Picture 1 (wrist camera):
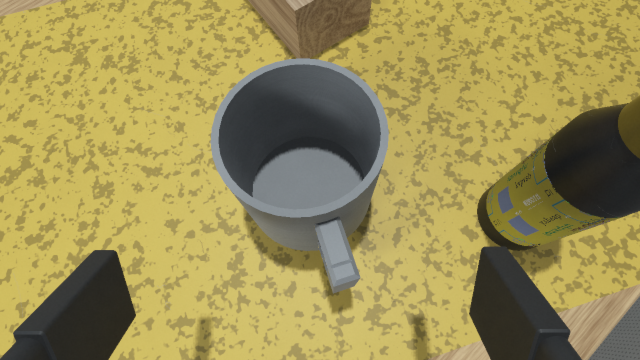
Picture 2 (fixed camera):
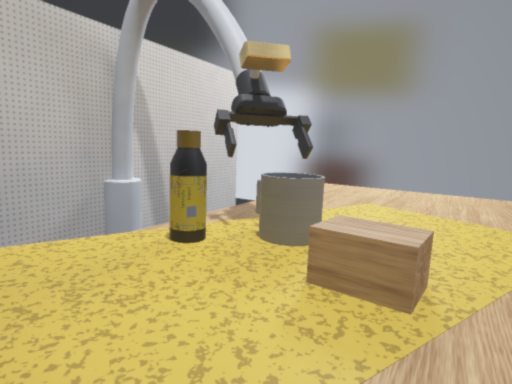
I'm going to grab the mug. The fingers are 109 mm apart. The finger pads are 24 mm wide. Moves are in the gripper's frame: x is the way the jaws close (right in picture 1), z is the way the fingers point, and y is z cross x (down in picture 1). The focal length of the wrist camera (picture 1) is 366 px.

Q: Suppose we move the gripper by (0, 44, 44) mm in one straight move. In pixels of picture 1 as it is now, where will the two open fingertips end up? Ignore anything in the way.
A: (195, 295) and (425, 294)

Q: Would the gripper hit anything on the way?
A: No
